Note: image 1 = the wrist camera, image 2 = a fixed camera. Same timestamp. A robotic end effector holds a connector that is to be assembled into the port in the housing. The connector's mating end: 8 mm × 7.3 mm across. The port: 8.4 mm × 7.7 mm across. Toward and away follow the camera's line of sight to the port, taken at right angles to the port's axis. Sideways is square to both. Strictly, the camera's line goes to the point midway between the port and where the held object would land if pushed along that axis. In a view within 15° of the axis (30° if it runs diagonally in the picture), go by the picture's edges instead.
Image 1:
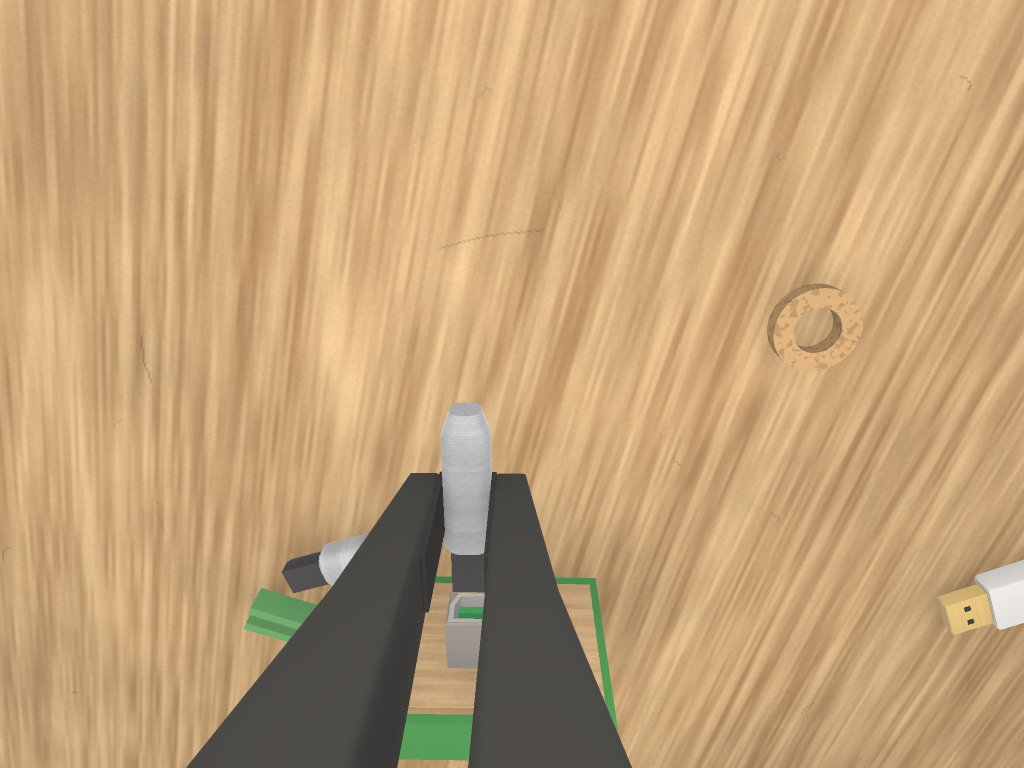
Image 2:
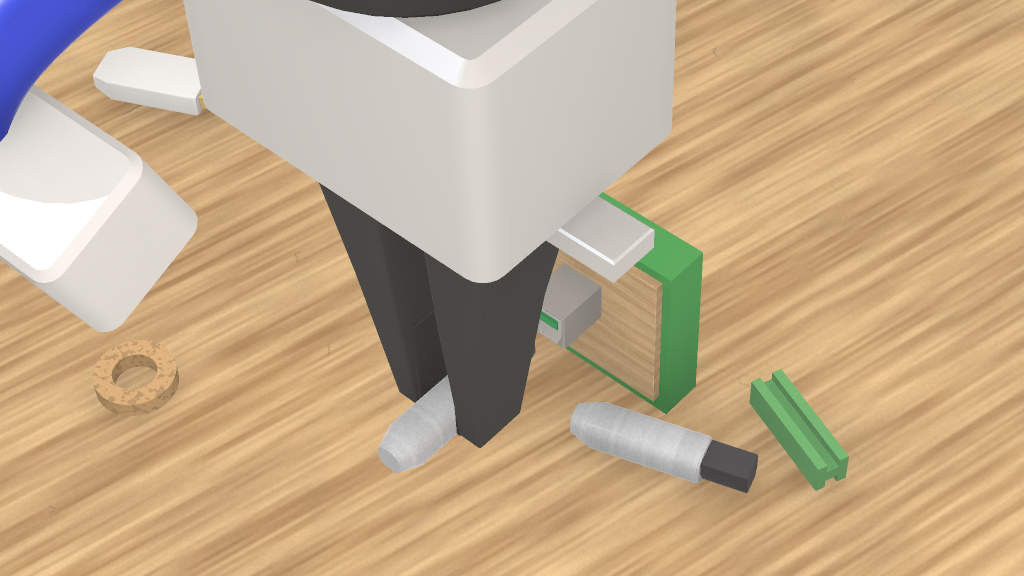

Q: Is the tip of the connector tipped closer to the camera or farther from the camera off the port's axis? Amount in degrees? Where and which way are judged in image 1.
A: farther, 0.1 degrees
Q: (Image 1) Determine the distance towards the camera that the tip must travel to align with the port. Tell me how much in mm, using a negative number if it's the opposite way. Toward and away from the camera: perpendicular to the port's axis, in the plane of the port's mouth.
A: -0.1
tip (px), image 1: (470, 582)
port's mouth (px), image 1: (471, 607)
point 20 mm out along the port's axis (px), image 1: (469, 540)
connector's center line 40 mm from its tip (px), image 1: (466, 436)
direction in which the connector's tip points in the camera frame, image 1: [0.00, 0.92, 0.38]
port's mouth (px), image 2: (545, 323)
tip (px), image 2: (523, 341)
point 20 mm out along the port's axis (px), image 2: (489, 371)
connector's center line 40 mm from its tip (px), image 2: (408, 442)
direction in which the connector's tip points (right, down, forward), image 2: [0.67, -0.57, 0.48]
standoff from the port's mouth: 7.9 mm
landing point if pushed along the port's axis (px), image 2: (545, 322)
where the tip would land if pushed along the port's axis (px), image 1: (471, 607)
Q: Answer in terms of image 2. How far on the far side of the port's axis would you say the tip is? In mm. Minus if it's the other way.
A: -0.1
